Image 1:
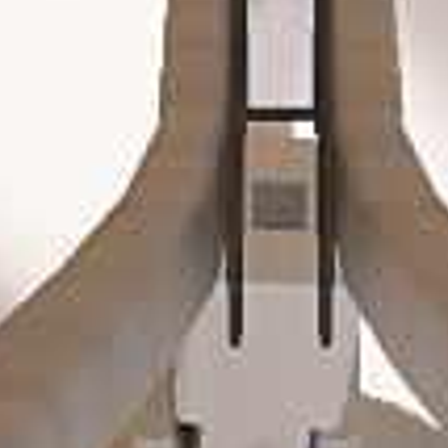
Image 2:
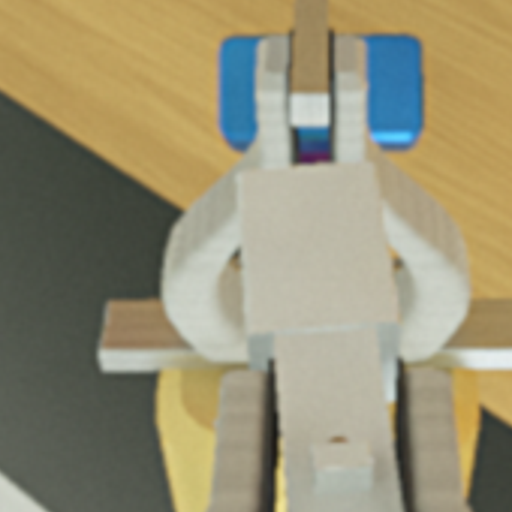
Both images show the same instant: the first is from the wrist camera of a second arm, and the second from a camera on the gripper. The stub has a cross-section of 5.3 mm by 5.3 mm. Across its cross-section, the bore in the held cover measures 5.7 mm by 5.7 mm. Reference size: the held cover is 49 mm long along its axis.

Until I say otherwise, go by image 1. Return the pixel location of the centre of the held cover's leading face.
(280, 205)
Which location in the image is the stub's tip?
(280, 80)
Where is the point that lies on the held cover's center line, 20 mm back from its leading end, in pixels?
(262, 327)
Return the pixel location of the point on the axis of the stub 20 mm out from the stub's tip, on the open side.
(280, 197)
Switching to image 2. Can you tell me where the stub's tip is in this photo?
(309, 109)
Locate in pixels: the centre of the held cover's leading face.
(307, 209)
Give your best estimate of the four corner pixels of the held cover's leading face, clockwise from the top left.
(236, 168), (375, 159), (371, 245), (244, 255)
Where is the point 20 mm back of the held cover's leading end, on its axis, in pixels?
(321, 340)
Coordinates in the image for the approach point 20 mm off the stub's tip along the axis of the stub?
(307, 201)
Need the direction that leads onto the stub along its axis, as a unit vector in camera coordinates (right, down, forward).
[0.00, -0.66, 0.75]
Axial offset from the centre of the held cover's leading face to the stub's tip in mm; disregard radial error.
21.5 mm
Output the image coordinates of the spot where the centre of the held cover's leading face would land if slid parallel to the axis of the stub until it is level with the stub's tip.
(309, 109)
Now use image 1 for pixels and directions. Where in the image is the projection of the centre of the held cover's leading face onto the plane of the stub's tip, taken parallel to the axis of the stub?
(280, 80)
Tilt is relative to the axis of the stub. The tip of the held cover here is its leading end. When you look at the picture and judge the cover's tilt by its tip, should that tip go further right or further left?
The tip should go further left.
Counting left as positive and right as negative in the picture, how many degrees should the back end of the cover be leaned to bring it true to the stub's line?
-5.5°
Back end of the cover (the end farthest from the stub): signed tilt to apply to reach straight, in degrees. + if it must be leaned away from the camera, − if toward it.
8.4°
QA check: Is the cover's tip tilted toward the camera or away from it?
The tip is tilted 8.4° away from the camera.
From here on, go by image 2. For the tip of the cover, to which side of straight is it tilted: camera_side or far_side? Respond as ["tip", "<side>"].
["tip", "camera_side"]
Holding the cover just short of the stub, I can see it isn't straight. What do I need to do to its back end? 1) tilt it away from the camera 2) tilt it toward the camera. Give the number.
2
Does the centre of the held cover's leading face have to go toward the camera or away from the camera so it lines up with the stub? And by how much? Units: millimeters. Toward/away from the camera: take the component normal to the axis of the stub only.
0.0 mm
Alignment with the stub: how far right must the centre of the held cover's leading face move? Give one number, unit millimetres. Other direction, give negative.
0.0
